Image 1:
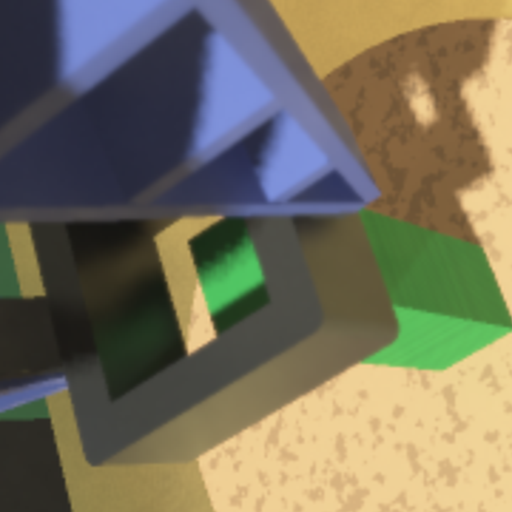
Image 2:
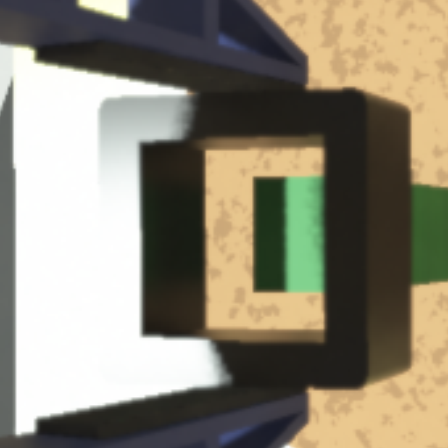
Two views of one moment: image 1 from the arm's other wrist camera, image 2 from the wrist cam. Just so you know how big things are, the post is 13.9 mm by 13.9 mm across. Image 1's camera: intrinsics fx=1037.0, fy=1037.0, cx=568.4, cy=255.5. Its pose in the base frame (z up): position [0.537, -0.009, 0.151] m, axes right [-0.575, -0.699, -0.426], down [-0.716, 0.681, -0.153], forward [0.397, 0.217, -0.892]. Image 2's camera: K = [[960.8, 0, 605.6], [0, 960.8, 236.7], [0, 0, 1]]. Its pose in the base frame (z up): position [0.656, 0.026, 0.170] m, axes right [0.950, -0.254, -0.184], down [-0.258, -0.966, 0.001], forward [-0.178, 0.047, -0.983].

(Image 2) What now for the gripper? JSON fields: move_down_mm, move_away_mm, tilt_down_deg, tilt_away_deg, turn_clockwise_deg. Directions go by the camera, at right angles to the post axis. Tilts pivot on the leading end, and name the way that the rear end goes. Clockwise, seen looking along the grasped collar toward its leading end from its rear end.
{"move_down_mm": -0.6, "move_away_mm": -1.7, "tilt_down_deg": 0, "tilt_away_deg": 0, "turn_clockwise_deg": 0}

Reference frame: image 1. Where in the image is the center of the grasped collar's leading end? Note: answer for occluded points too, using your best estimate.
(247, 274)

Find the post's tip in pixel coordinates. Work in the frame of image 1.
(248, 264)

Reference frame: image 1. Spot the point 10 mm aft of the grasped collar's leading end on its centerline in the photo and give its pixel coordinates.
(177, 260)

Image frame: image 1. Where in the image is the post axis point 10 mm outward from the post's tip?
(178, 250)

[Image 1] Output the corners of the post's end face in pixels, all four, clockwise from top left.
(187, 240), (276, 180), (313, 290), (219, 349)

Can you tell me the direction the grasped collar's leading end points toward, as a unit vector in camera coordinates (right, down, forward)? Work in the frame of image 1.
[0.42, 0.15, 0.89]

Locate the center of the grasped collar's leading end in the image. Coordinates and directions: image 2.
(288, 238)

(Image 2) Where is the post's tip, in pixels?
(306, 234)

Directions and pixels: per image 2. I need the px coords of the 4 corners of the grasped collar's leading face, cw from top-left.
(168, 110), (412, 102), (413, 373), (170, 368)

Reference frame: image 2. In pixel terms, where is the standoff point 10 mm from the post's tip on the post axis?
(261, 234)

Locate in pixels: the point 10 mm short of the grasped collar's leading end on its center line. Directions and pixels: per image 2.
(240, 239)

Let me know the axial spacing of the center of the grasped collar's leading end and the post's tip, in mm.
1.3

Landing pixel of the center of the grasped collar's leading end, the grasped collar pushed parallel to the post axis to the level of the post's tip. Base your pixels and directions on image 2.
(293, 238)

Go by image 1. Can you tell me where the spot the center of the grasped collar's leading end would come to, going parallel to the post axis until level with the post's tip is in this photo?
(255, 275)

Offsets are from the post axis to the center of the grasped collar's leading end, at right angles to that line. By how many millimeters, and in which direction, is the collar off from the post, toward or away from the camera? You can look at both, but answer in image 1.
1.5 mm toward the camera

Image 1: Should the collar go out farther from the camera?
Yes
